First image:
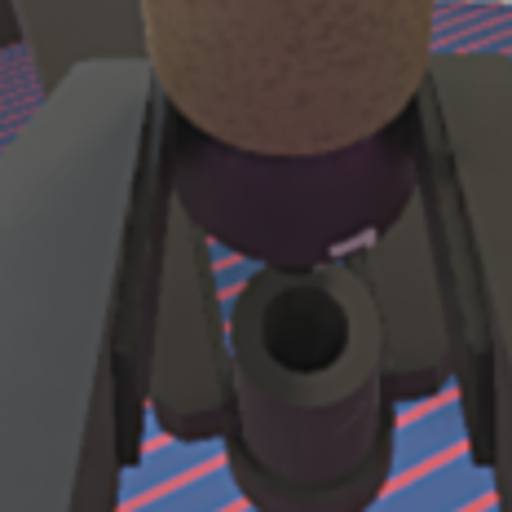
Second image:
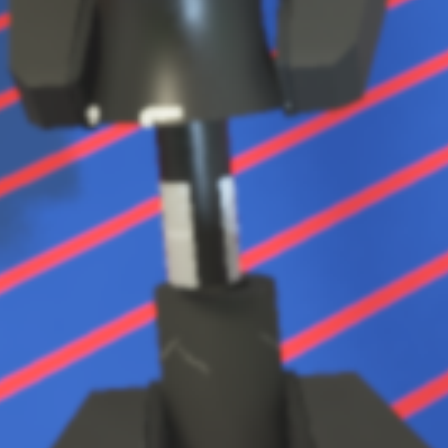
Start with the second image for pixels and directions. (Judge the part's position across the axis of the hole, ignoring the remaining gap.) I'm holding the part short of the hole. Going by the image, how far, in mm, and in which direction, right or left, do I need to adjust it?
1 mm, right

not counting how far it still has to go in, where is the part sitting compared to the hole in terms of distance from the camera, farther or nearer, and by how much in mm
nearer, 6 mm
